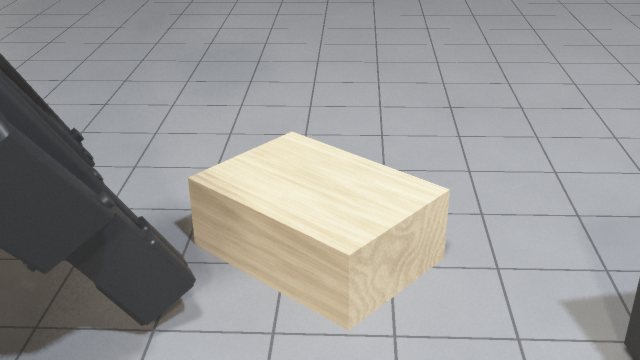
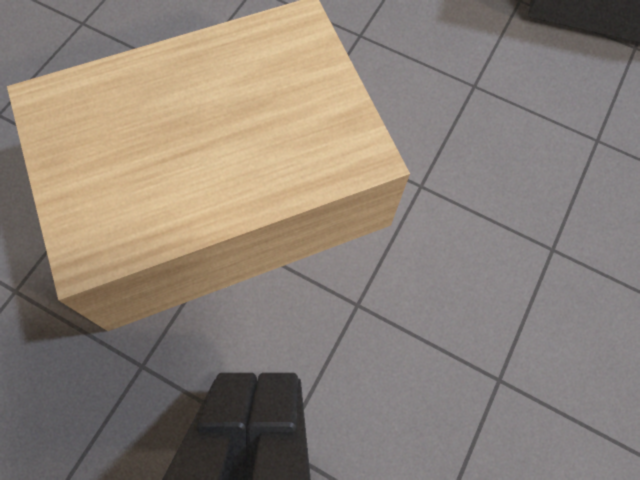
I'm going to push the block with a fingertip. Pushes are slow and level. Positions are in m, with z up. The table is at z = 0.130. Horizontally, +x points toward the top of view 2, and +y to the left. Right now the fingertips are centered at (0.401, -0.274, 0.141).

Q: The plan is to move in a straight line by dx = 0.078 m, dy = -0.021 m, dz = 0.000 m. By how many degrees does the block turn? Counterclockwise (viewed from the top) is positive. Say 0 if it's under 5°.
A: 41

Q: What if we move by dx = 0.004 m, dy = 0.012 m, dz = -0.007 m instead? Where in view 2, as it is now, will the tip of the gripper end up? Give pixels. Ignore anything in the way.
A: (207, 400)
